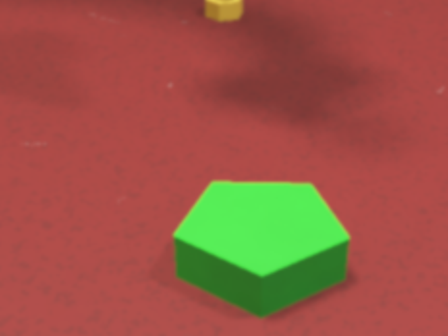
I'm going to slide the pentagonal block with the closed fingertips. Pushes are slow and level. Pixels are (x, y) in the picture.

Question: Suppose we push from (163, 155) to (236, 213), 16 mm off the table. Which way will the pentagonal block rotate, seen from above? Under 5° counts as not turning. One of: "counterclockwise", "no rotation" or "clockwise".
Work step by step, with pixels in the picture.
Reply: In the picture, it goes mostly right.
The center of mass is at (261, 241). Projected to the push's height, it's at (261, 232).
The push's line passes through the center of mass.
Pushing right, through the center of mass, slides it with almost no turn.
Answer: no rotation
